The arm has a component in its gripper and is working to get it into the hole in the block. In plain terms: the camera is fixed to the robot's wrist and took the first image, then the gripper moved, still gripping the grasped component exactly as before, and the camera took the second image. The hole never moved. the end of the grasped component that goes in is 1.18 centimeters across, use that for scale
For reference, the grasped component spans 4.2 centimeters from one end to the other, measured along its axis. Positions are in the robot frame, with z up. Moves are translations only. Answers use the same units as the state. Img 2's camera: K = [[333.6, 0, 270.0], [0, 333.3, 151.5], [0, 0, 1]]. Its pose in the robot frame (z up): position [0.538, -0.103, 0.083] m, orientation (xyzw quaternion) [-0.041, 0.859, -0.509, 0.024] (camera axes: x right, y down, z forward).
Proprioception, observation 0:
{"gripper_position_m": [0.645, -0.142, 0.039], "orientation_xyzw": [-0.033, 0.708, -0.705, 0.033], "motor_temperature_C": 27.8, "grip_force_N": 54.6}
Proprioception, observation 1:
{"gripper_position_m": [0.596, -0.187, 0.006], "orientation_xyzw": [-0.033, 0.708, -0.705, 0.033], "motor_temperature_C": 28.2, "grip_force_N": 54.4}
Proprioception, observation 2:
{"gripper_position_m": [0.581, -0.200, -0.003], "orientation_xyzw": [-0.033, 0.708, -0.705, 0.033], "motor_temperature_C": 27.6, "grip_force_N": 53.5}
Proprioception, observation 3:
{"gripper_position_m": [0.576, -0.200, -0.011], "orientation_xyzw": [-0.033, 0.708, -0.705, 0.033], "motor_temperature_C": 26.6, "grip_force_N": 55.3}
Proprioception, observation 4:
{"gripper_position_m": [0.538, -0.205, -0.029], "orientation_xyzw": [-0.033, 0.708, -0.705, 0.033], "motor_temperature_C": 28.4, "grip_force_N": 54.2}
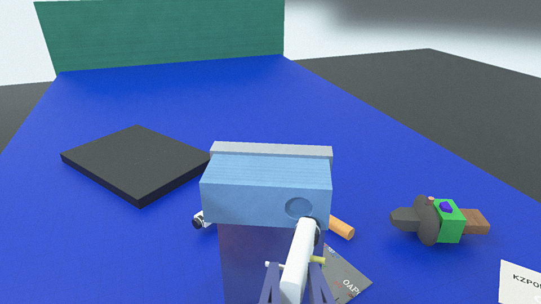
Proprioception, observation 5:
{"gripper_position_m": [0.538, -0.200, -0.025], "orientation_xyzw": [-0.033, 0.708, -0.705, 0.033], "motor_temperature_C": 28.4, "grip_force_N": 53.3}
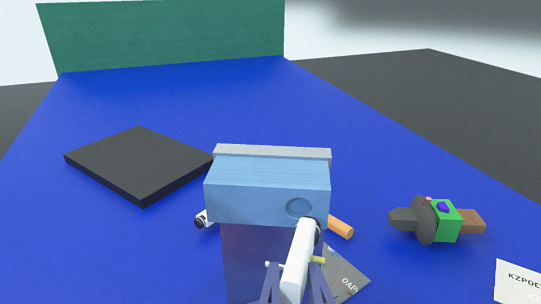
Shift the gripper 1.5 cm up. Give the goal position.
[0.538, -0.200, -0.010]

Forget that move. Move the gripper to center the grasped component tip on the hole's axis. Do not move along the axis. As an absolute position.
[0.543, -0.200, -0.024]

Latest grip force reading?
53.3 N
